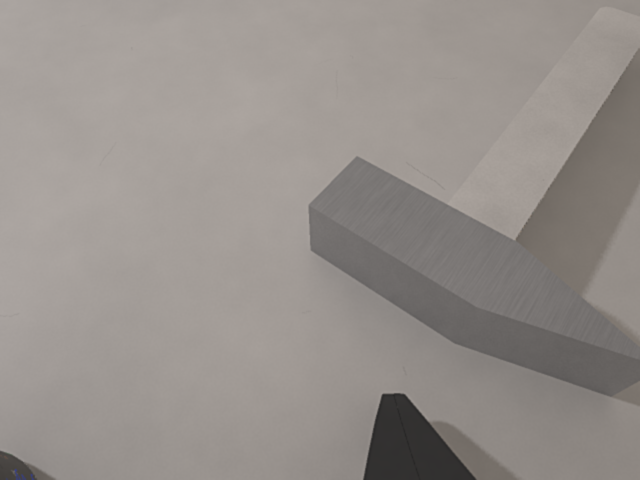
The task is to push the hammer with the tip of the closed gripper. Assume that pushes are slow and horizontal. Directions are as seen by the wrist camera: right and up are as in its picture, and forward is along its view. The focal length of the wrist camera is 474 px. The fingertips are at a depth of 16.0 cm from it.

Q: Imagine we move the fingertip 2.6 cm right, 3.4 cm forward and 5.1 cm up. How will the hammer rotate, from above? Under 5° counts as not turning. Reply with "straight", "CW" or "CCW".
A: straight
